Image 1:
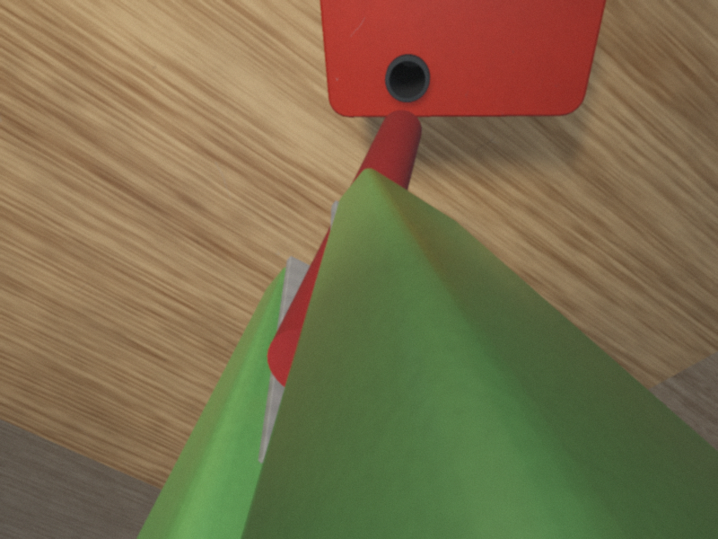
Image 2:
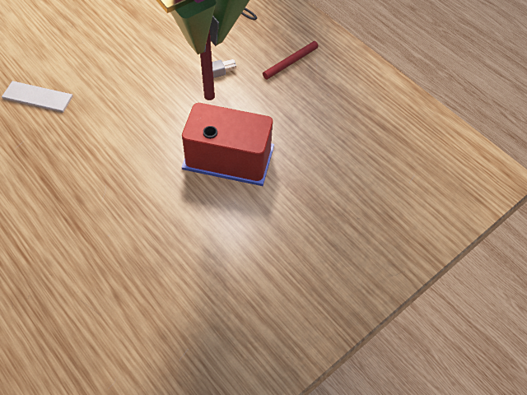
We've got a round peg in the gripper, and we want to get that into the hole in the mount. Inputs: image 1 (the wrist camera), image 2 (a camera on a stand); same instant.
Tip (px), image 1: [401, 130]
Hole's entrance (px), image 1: [407, 80]
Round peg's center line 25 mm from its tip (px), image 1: [388, 165]
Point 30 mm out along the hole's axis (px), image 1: [401, 109]
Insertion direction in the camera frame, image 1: [0.13, -0.59, 0.79]
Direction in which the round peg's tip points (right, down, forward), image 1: [0.18, -0.53, 0.83]
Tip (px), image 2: [209, 96]
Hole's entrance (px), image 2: [210, 131]
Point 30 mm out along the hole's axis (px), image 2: [208, 111]
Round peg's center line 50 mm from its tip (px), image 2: [205, 54]
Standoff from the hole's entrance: 50 mm
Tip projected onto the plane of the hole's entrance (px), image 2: [211, 130]
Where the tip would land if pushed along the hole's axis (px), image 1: [410, 75]
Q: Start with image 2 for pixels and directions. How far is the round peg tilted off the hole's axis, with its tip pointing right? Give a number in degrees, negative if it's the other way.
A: +1
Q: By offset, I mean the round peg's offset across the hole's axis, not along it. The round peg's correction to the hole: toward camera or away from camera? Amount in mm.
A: Toward camera, 1 mm.
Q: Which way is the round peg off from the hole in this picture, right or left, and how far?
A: Right, 2 mm
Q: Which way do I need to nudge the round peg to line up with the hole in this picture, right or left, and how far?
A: Left, 2 mm
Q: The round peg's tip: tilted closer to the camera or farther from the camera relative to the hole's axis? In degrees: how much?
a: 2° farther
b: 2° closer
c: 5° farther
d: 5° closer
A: d
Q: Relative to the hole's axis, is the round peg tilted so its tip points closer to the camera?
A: Yes
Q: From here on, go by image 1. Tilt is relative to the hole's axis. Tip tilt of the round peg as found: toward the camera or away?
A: As found, the tip is tilted 4° away from the camera.
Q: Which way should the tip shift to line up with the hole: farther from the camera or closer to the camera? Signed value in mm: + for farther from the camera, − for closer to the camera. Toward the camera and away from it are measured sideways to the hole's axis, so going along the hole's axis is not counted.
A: +2
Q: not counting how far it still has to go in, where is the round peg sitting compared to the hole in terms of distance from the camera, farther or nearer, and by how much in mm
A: nearer, 2 mm
